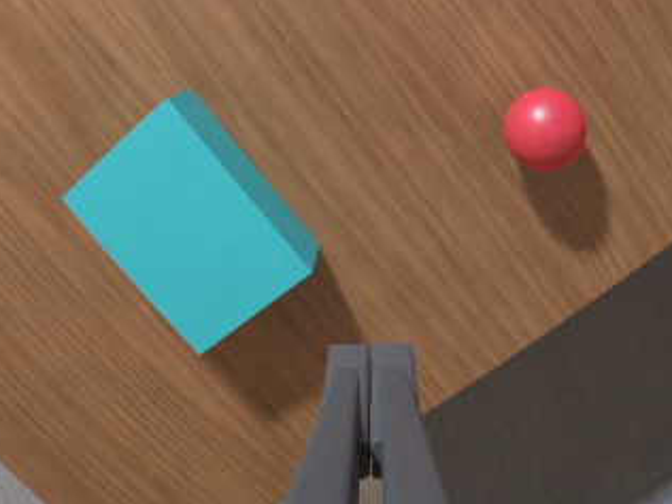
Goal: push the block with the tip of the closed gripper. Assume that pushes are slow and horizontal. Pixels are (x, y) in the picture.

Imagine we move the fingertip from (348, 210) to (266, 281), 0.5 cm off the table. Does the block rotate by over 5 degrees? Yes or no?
Yes
